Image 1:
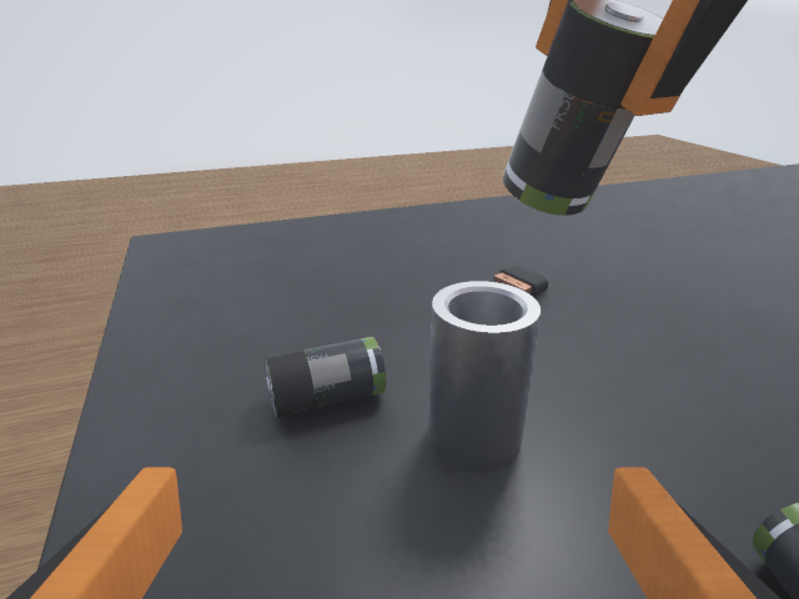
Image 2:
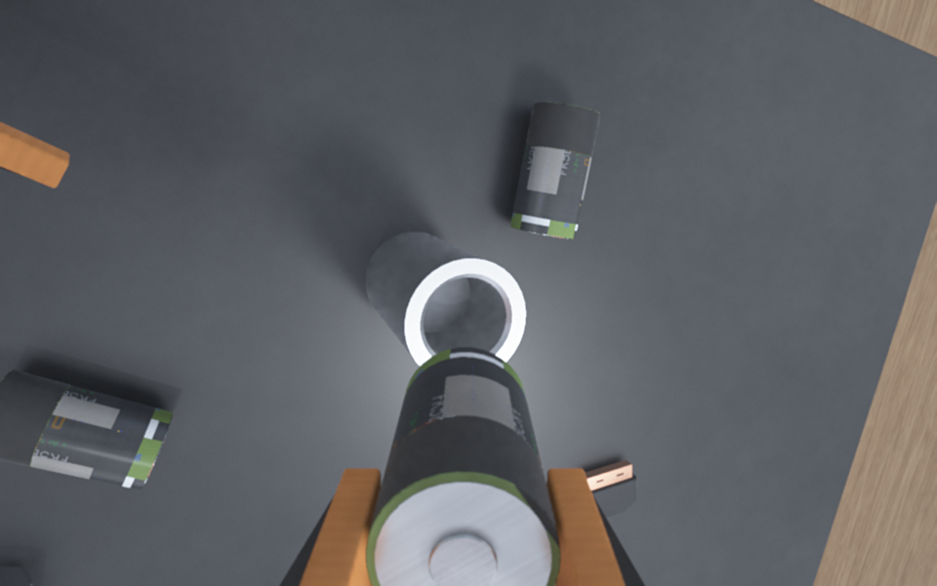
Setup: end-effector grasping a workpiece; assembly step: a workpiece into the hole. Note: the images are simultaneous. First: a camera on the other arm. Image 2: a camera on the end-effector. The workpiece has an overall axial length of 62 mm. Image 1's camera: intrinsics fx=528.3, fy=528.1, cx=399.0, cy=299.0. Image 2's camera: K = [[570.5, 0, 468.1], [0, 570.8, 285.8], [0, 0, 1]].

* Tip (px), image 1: x=545, y=189
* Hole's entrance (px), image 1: x=485, y=304
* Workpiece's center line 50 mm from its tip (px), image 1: x=606, y=52
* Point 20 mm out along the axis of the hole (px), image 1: x=489, y=264
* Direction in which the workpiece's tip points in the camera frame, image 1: [-0.18, 0.69, 0.70]
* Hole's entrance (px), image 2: x=467, y=321
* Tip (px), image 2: x=465, y=404
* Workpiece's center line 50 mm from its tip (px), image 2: x=463, y=519
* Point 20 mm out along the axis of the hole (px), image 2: x=487, y=337
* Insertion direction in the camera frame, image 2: [-0.35, -0.21, 0.91]
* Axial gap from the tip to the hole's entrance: 58 mm
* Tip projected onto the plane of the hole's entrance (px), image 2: x=411, y=340
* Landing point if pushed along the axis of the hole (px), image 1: x=527, y=322

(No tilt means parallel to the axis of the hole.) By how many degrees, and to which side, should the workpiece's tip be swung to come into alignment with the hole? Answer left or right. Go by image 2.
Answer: 20 degrees, left

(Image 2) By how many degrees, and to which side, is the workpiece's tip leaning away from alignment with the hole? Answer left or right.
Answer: 20 degrees, right

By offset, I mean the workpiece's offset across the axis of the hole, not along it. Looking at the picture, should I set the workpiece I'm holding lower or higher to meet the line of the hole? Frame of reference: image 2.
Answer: higher

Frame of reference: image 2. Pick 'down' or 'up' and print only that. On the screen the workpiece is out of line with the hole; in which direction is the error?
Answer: down

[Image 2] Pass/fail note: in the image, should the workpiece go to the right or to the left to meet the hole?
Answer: To the right

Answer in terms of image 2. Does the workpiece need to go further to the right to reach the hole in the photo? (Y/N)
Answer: Y

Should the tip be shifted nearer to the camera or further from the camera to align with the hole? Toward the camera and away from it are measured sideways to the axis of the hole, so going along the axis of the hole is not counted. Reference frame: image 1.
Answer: Further

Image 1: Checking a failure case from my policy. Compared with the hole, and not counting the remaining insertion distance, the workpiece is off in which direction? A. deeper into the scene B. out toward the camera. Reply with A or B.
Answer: B
